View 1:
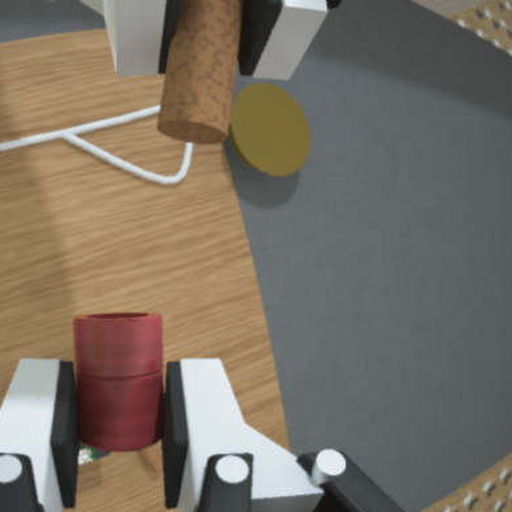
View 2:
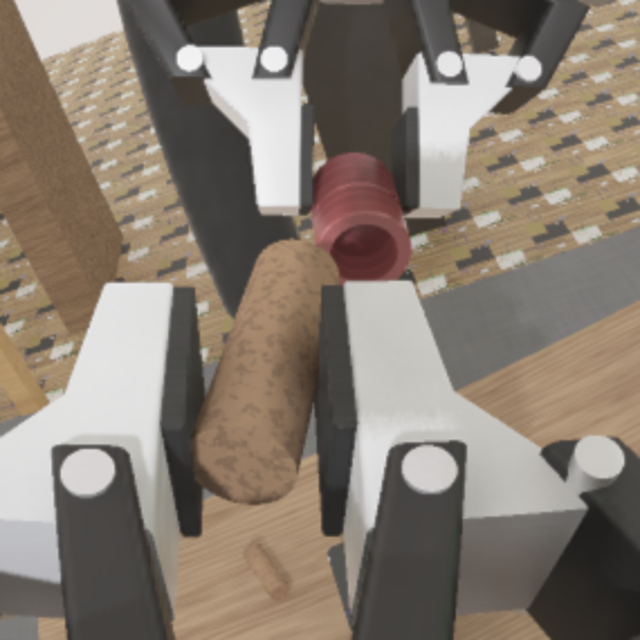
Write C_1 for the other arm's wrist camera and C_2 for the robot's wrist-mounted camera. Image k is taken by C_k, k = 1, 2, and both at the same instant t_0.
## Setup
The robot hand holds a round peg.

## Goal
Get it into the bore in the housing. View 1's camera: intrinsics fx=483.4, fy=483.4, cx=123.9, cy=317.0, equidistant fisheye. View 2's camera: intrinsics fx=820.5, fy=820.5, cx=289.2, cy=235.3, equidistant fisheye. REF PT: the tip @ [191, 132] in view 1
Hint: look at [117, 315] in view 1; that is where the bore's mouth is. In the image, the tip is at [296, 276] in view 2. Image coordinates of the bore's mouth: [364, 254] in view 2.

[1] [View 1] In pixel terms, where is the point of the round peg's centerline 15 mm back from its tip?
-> [203, 51]
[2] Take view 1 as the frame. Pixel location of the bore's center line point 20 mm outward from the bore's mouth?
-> [114, 208]
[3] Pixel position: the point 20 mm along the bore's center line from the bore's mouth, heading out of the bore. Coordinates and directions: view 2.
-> [377, 324]
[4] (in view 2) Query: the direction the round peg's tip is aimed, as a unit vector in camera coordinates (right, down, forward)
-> [0.17, -0.51, 0.84]
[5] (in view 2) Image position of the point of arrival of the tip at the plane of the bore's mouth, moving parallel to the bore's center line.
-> [291, 173]
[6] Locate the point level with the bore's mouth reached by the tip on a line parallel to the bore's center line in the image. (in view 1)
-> [198, 321]
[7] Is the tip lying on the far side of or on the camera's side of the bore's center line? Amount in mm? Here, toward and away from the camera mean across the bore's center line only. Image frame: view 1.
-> 14.6 mm to the camera's side
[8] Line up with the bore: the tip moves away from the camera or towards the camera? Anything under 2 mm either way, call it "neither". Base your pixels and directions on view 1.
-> Away
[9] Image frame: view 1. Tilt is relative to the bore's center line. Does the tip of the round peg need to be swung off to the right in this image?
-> Yes.
